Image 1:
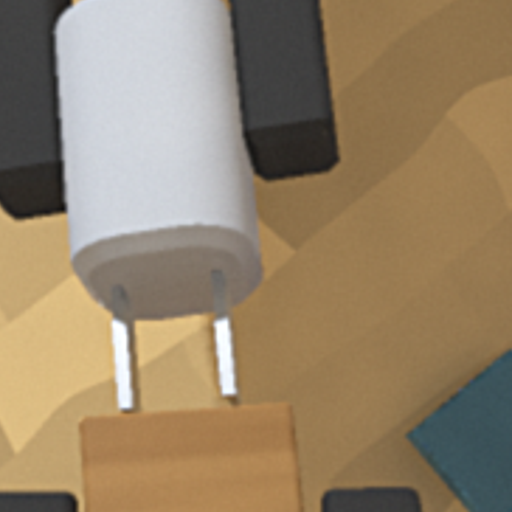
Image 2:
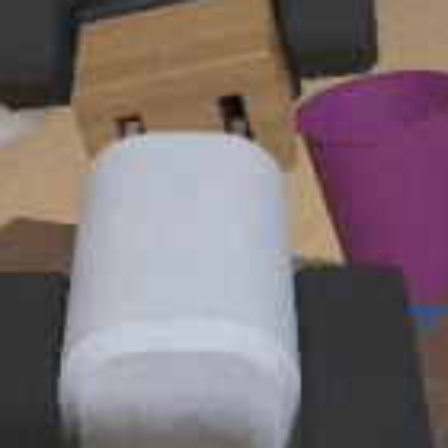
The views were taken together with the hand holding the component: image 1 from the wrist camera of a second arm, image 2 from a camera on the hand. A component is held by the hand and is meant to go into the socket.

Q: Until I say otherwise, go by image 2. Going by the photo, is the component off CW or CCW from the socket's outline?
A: It's off 12° CW.

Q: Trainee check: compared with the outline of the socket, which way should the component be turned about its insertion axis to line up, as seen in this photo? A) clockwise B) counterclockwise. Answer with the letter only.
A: B
